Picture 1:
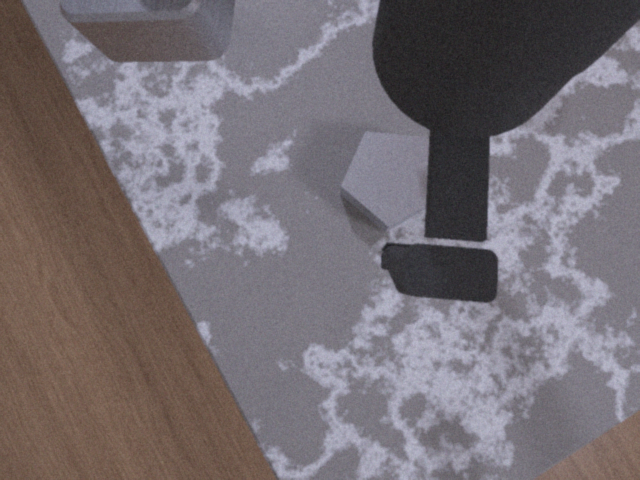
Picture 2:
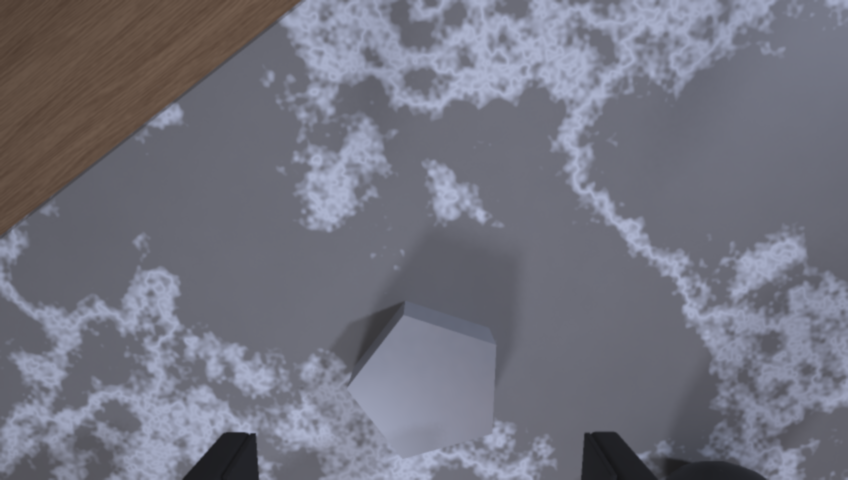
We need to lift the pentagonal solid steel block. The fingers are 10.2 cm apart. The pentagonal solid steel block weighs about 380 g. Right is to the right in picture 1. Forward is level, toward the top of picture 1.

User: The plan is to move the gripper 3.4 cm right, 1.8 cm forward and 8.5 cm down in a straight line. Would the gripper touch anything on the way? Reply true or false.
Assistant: true
